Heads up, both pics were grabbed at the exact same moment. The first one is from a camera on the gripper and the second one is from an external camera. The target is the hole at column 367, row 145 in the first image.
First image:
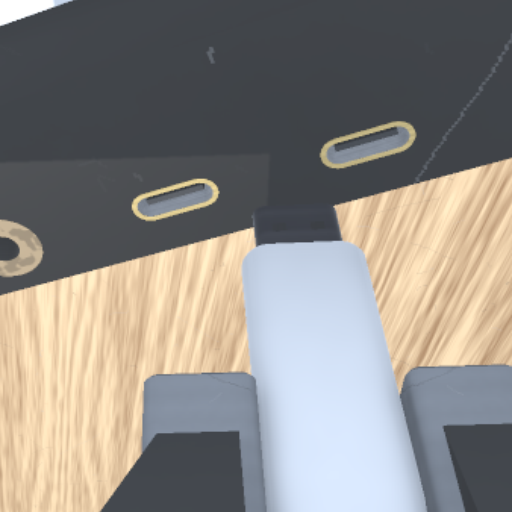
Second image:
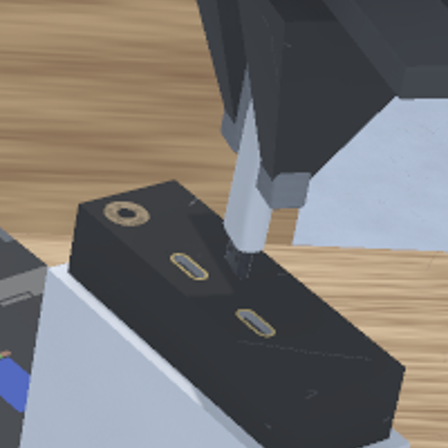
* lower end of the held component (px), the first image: (293, 212)
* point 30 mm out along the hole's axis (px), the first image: (429, 383)
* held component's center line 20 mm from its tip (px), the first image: (321, 374)
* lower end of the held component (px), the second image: (236, 267)
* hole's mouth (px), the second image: (255, 322)
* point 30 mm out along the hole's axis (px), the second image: (282, 190)
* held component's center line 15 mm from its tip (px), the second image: (250, 202)
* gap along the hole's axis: 7.4 mm
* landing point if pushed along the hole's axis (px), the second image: (230, 299)
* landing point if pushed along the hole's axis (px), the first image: (286, 165)
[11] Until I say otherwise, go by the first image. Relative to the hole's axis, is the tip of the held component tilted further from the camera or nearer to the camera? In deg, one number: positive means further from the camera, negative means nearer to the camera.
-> 1
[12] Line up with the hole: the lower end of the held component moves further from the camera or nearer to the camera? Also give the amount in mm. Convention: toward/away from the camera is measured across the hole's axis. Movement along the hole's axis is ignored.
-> 0.3 mm nearer
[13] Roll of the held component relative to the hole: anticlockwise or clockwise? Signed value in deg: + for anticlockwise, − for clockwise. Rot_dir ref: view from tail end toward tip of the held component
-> -18
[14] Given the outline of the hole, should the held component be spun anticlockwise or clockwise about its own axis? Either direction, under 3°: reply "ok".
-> anticlockwise
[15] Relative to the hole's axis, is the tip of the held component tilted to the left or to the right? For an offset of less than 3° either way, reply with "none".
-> none
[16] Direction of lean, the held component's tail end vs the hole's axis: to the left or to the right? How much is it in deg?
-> 1° right
